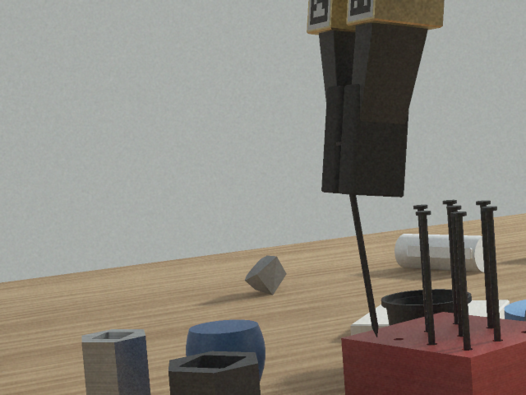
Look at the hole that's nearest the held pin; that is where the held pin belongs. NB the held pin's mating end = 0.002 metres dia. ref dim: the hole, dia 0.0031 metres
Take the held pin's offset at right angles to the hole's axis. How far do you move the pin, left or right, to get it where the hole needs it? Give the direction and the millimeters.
6.3 mm right
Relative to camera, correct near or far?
Far
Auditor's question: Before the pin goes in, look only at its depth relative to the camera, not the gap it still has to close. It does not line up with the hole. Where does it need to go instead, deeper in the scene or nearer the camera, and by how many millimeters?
Deeper in the scene, 3.0 mm
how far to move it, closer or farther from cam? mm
farther, 3.0 mm
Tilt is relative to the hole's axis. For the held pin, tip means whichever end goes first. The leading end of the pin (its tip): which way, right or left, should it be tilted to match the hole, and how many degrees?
Left, 6°
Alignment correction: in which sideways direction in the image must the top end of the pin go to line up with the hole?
Right
